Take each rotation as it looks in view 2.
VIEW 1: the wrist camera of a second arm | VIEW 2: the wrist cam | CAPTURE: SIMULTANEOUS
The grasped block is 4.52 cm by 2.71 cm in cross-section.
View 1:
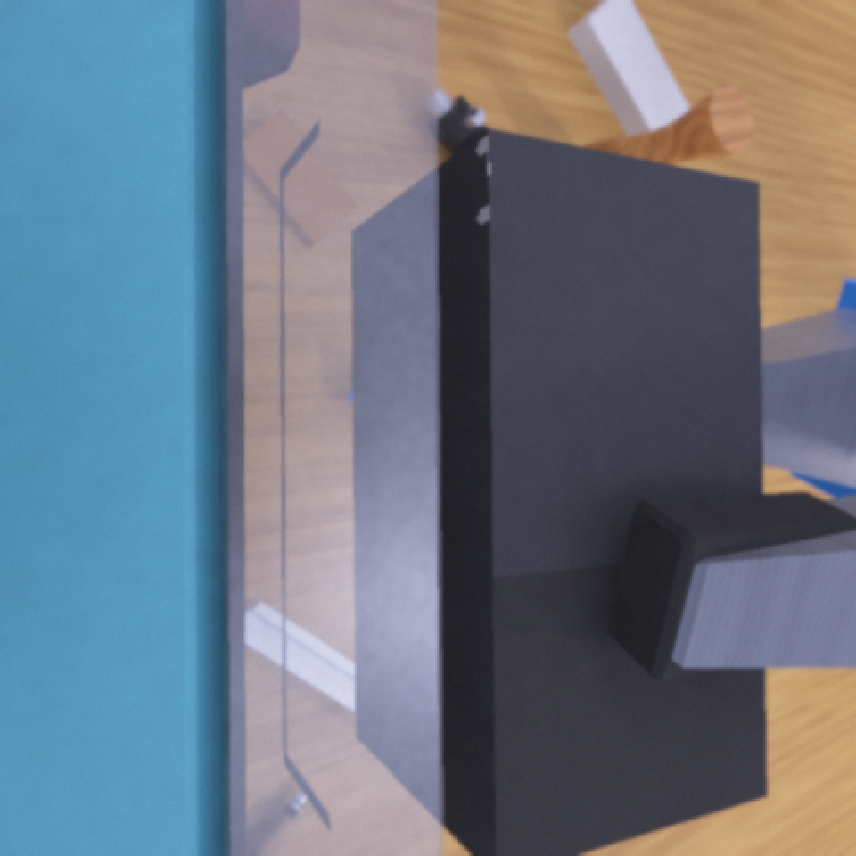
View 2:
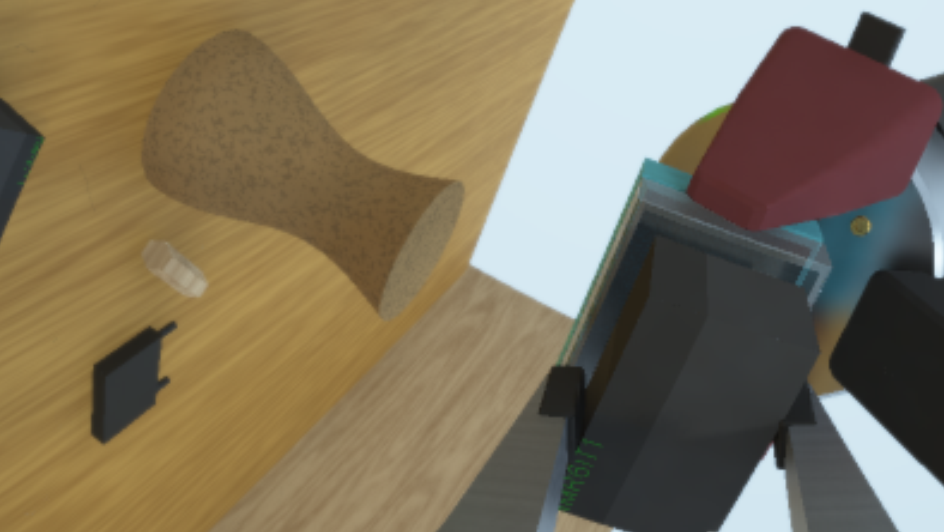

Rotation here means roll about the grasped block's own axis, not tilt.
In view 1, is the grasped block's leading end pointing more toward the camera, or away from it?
toward
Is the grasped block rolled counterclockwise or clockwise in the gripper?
clockwise
